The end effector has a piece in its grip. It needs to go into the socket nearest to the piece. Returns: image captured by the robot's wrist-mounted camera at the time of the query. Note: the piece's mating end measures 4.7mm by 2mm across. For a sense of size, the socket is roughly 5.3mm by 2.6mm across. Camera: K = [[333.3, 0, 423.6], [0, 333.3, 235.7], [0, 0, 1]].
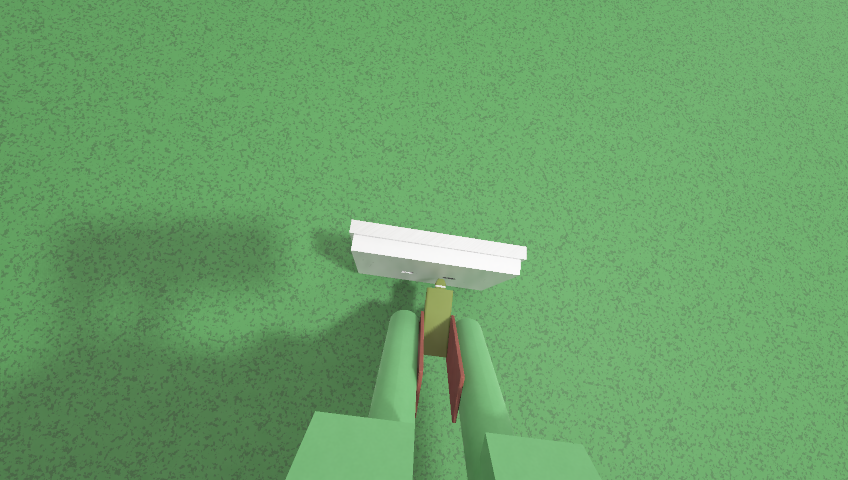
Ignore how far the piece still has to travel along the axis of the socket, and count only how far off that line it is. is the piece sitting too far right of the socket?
no
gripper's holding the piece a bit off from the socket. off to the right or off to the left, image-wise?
to the left
